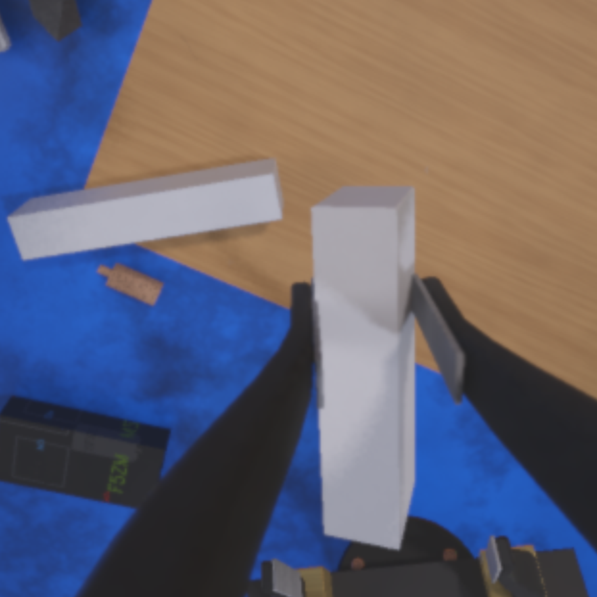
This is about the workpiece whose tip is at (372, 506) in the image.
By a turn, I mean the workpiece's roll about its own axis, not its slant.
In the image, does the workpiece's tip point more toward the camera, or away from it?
away
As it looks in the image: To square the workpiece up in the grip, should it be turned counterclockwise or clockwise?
counterclockwise
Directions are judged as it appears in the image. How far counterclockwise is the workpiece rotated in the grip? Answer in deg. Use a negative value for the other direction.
-18
